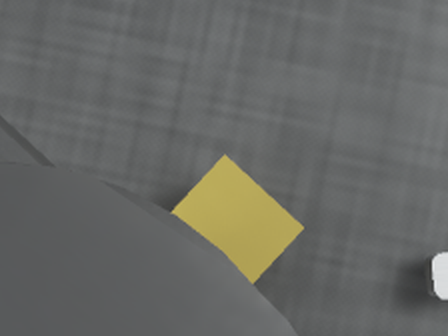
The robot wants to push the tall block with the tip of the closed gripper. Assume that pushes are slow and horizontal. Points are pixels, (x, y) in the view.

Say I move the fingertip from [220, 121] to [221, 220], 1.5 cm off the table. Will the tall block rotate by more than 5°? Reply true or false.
false
